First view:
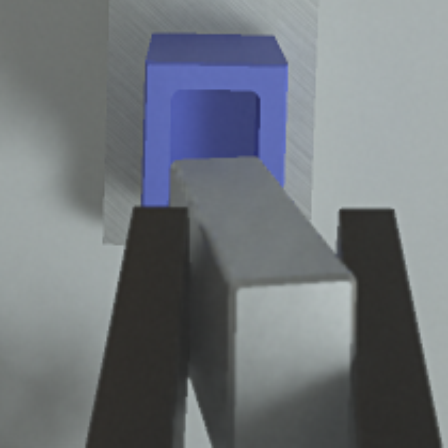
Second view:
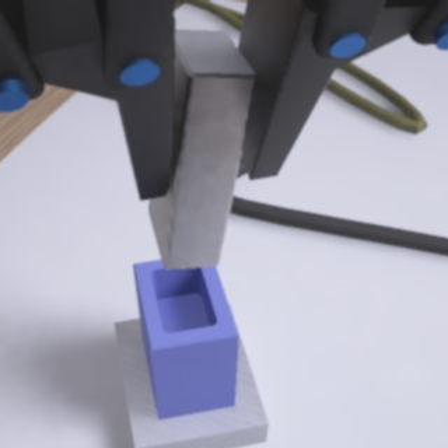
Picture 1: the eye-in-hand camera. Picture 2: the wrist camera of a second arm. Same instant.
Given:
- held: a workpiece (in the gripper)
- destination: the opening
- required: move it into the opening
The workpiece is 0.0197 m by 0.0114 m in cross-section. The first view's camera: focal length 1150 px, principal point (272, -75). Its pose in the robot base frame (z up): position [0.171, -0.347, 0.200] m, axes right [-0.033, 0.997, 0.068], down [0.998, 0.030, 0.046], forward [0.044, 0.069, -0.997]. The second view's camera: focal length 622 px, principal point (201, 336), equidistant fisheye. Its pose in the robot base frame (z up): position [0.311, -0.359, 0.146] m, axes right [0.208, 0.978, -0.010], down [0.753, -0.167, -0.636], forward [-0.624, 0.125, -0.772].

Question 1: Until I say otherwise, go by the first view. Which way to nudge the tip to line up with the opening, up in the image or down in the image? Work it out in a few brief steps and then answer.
Tip at (214, 235), opening at (213, 163)
Gap along the axis ≈ 21.6 mm
Pushed straight in, it lands at (211, 187)
Its miss has a component of 24.7 px down in the image
Scale that way ≈ 6.98 px/mm
Offset = 24.7 / 6.98 = 3.5 mm
Answer: up
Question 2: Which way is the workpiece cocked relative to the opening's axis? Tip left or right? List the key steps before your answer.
Tip at (214, 235)
30 mm back along its center line: (264, 333)
If it were straight, that would be at (220, 333)
The difference has a component of 44.6 px right
At about 10.29 px/mm, that's 44.6 / 10.29 = 4.3 mm
Its rear end leans asin(4.3 / 30) = 8° that way, so its tip points left
Answer: left
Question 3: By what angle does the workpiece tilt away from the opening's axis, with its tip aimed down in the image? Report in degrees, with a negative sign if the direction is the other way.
0
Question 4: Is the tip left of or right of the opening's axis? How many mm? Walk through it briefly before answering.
Tip at (214, 235), opening at (213, 163)
Gap along the axis ≈ 21.6 mm
Pushed straight in, it lands at (211, 187)
Its miss has a component of 2.1 px left
Scale that way ≈ 7.07 px/mm
Offset = 2.1 / 7.07 = 0.3 mm
Answer: left, 0.3 mm
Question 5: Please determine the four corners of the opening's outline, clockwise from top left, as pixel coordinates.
(171, 88), (261, 90), (256, 236), (166, 235)
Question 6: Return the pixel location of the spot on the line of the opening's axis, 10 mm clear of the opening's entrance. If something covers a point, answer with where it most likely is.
(215, 182)
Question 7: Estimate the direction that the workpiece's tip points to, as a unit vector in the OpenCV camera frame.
[-0.21, -0.05, 0.98]
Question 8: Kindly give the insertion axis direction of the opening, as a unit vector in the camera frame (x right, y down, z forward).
[-0.07, -0.05, 1.00]
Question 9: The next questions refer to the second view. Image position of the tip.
(181, 237)
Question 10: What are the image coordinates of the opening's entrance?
(182, 296)
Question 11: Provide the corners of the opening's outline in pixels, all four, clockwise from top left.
(149, 270), (199, 262), (218, 324), (163, 334)
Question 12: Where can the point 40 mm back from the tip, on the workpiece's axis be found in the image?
(208, 60)
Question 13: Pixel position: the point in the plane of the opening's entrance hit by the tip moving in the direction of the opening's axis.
(184, 307)
